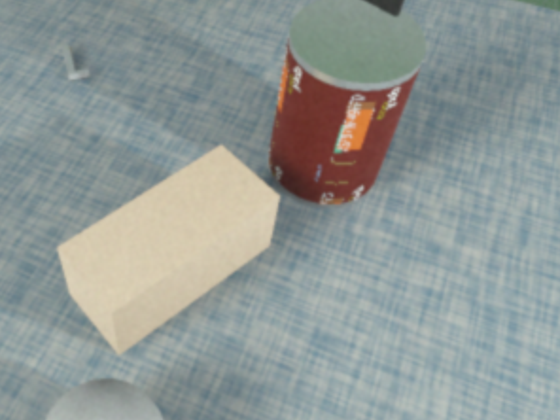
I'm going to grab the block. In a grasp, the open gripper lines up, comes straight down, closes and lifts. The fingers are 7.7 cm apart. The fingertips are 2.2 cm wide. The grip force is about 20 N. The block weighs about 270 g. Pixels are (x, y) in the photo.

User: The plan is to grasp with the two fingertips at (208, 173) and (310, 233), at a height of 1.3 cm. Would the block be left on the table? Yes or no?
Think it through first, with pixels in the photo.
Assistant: Way in: clear.
The fingers overlap it by 3.8 cm from their tips.
They meet a corner or a slope.
That's too steep for friction to hold.
Answer: Yes
